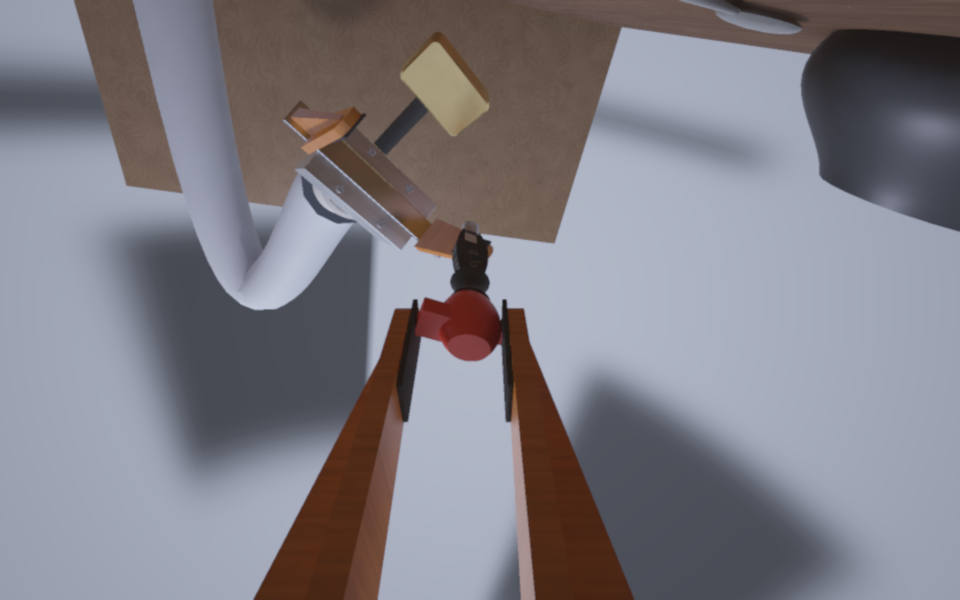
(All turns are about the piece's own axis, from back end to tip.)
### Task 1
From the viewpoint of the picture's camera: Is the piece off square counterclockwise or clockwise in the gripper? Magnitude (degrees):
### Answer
21° clockwise
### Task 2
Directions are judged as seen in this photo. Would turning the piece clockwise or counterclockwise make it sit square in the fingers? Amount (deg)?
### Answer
21° counterclockwise
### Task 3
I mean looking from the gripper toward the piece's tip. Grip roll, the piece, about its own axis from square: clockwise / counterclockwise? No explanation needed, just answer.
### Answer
clockwise
